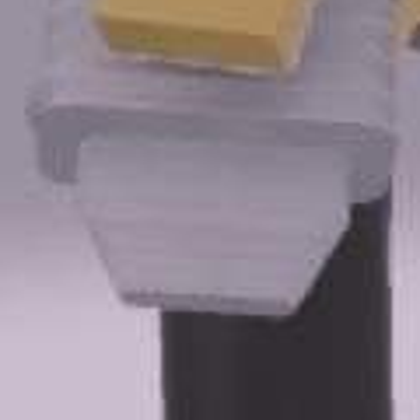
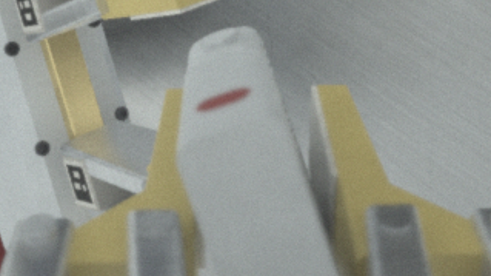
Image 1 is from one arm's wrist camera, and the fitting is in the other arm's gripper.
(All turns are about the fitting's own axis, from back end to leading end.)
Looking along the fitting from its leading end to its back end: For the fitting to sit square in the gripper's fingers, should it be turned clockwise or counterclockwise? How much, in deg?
Counterclockwise, 17.9°
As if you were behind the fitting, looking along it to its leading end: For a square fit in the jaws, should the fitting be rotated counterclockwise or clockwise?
Clockwise
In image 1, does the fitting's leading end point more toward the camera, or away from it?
Toward
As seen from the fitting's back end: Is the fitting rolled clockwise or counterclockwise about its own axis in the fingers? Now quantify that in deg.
Counterclockwise, 17.9°
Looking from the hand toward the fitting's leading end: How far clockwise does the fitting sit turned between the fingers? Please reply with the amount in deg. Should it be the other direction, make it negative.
-17.9
